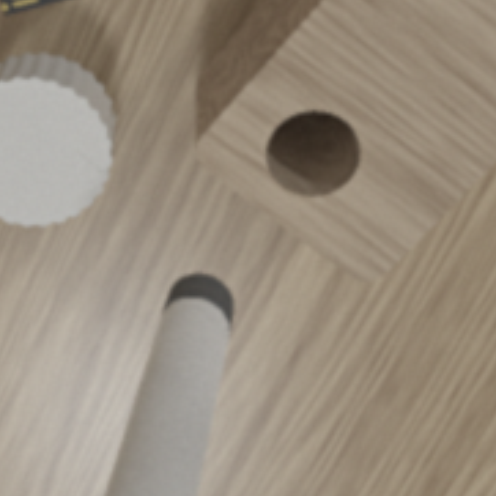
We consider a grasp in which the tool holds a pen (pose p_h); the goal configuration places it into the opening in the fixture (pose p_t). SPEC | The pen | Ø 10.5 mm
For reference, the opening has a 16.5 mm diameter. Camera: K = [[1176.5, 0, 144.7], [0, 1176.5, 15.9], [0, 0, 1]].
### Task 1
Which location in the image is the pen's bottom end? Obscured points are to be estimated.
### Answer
[201, 300]
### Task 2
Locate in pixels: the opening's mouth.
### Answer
[313, 154]
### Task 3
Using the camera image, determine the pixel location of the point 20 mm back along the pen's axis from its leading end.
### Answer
[183, 371]
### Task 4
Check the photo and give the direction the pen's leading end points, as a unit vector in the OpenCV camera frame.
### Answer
[0.17, -0.26, 0.95]
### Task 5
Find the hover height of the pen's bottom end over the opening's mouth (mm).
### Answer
28.9
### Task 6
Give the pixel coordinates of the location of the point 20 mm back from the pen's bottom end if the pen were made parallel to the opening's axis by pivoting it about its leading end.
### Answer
[202, 379]
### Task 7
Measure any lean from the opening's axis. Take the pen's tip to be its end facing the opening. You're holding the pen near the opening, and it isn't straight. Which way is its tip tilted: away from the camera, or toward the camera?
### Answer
away
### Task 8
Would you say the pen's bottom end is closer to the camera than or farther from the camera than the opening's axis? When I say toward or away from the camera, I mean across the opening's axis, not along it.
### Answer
Farther
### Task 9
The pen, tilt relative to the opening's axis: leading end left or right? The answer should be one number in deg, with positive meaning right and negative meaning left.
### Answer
7
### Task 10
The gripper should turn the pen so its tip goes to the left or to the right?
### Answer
So the tip goes to the left.
